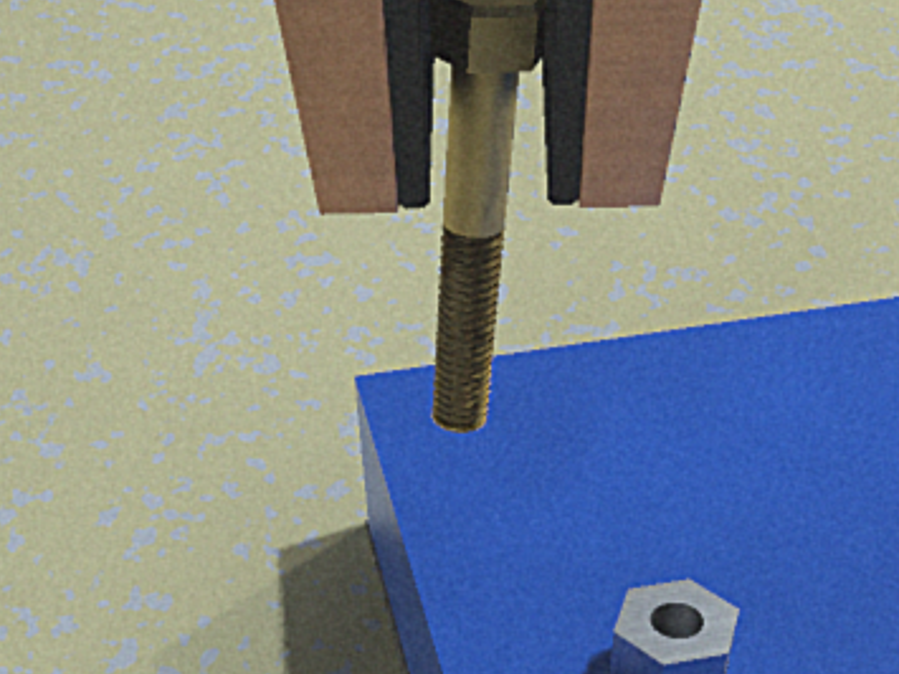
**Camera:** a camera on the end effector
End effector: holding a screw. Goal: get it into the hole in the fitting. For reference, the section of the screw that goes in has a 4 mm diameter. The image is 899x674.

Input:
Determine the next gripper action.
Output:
Swing the screw's rear end 5 deg to the left, pivoting on its tip. Move the screw 17 mm to the right. Then slide it straight in.
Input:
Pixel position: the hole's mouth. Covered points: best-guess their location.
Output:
(676, 620)
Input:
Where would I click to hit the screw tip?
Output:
(459, 418)
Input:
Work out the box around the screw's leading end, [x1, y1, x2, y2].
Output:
[430, 401, 487, 434]
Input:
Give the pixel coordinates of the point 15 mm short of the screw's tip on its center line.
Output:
(475, 204)
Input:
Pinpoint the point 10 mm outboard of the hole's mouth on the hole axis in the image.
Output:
(692, 519)
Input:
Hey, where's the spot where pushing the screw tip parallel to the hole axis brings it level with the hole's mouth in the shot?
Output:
(464, 607)
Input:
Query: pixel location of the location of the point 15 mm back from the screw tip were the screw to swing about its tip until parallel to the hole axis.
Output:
(453, 203)
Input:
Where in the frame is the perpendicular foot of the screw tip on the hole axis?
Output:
(706, 428)
